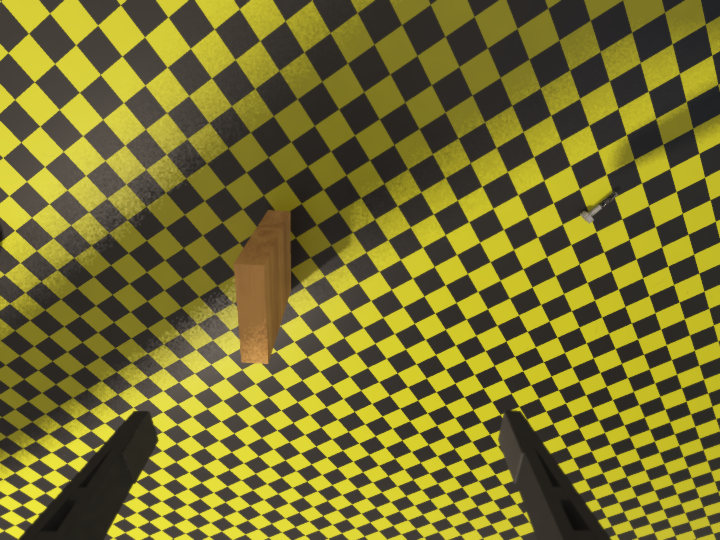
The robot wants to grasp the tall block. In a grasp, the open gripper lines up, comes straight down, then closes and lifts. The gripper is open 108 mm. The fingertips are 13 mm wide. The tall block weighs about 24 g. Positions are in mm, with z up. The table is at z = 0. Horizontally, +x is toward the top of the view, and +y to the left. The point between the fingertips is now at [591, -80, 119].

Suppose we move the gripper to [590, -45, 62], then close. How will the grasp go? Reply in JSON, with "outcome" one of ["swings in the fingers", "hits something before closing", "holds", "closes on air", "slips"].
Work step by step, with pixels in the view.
Open fingertips: [135, 324] and [381, 324]
Their height above the table: 62 mm
Way in: clear.
The fingers overlap it by 5 mm from their tips.
Width at the pads: 12 mm
Once gripped, the pads press on it head-on.
Weight: about 24 g
Center of mass: [268, 279], 7 mm horizontally from the middle of where it's gripped
The pads can hold that.
Answer: {"outcome": "holds"}
